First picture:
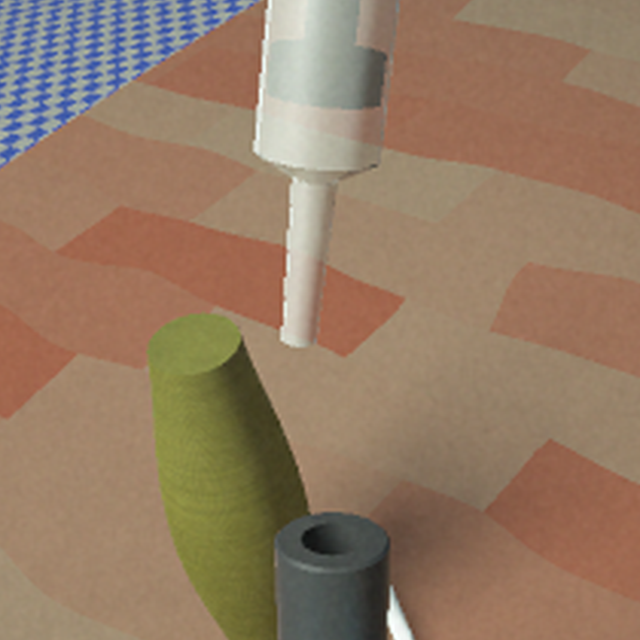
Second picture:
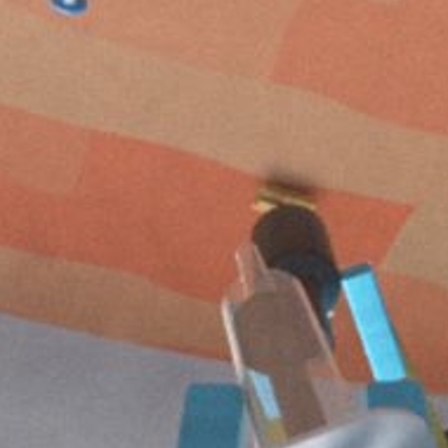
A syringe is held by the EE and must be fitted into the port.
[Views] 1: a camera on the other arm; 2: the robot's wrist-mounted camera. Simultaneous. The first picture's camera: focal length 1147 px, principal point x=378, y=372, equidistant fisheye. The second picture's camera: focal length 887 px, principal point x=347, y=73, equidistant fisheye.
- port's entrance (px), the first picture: x=332, y=538
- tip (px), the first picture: x=299, y=340
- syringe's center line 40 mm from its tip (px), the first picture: x=330, y=28
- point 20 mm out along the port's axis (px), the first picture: x=331, y=363
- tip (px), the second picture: x=246, y=251
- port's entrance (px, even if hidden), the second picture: x=309, y=346
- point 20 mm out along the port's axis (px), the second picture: x=318, y=395
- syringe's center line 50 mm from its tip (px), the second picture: x=289, y=380
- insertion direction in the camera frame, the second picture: [-0.13, -0.24, 0.96]
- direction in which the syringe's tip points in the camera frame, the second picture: [-0.24, -0.22, 0.95]
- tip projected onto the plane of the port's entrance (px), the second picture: x=245, y=231
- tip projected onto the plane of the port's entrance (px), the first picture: x=300, y=410
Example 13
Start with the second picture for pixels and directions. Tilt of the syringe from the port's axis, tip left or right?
left
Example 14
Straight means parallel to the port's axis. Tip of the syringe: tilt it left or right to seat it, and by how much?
Right by 6°
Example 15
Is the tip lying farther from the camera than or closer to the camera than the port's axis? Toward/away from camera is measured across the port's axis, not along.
closer
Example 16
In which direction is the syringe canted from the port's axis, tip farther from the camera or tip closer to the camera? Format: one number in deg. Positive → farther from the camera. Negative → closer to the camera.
0
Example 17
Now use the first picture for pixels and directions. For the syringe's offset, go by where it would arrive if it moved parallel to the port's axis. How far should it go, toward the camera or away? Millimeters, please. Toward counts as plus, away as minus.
+33.0 mm
